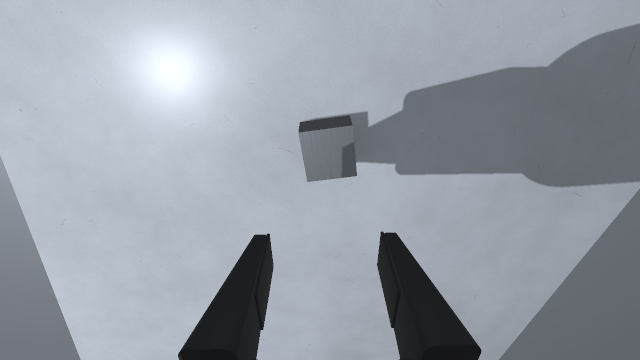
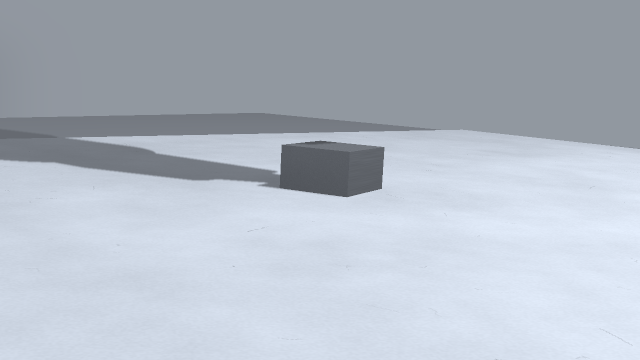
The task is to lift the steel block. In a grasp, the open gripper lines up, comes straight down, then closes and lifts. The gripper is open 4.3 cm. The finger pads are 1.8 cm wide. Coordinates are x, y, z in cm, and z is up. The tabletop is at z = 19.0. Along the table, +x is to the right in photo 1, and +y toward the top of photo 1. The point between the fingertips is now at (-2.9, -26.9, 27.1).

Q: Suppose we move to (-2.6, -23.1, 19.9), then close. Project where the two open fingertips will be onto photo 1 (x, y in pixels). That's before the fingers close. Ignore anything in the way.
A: (289, 104) and (368, 103)

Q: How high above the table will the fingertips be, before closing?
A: 0.9 cm

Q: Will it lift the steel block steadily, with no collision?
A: No

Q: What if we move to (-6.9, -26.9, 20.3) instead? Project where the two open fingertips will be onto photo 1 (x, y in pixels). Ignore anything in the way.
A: (219, 170) and (292, 168)

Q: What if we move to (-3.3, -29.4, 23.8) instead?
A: (276, 242) and (355, 240)
